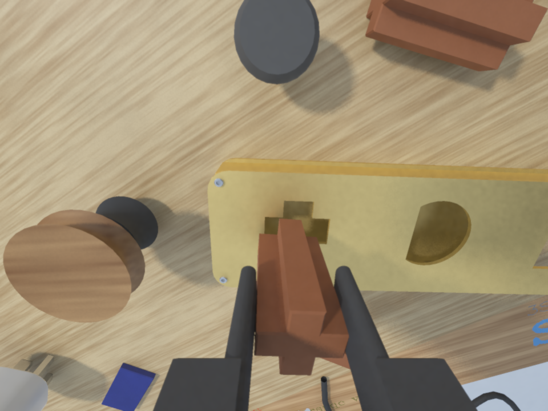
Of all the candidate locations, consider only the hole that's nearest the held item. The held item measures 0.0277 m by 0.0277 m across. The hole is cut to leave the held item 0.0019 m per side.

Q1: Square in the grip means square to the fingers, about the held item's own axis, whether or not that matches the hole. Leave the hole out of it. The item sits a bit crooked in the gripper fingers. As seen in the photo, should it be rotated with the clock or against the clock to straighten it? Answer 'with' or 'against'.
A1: against
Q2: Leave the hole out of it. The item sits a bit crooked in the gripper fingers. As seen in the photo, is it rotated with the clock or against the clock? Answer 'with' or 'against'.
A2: with
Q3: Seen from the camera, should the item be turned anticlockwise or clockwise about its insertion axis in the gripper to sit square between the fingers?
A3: Anticlockwise
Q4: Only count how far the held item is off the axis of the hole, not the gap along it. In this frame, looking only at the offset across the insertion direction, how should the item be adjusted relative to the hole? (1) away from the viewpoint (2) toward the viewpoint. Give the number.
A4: 2
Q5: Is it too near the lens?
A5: No
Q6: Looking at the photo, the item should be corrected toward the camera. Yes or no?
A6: Yes
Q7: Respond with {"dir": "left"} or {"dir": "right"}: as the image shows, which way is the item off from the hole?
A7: {"dir": "left"}
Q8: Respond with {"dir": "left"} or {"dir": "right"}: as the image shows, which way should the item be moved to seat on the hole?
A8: {"dir": "right"}
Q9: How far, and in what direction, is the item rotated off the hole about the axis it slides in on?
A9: 3 degrees clockwise
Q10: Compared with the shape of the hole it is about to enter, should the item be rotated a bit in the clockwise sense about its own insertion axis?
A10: No
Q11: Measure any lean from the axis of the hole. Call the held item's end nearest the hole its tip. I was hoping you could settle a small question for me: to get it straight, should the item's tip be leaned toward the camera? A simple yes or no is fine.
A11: No
